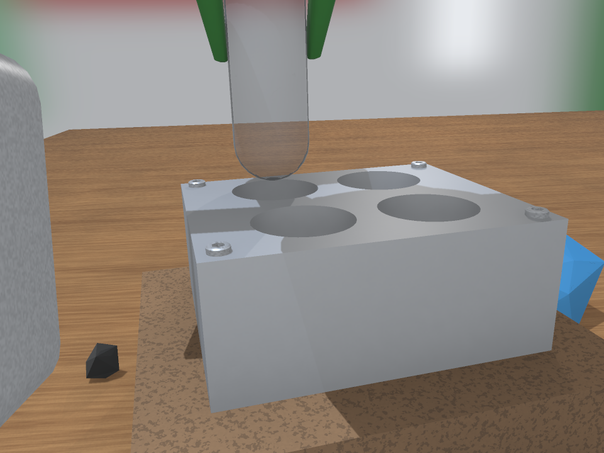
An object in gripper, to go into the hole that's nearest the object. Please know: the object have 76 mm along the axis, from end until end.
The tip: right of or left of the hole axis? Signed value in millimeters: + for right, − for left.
0

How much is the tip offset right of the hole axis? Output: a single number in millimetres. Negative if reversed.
0

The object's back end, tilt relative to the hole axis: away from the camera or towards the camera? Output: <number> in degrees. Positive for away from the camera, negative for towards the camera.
0

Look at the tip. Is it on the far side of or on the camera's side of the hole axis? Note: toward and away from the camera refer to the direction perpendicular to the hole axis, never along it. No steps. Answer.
far side

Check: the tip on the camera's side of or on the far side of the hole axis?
far side
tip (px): (273, 178)
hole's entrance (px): (275, 189)
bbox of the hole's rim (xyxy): [231, 179, 317, 200]
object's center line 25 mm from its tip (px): (269, 106)
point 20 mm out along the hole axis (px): (272, 129)
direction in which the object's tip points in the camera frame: [0.03, 0.95, 0.31]
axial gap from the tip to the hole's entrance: 2 mm
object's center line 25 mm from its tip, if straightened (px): (269, 106)
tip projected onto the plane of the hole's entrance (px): (273, 184)
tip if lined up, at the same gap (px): (274, 183)
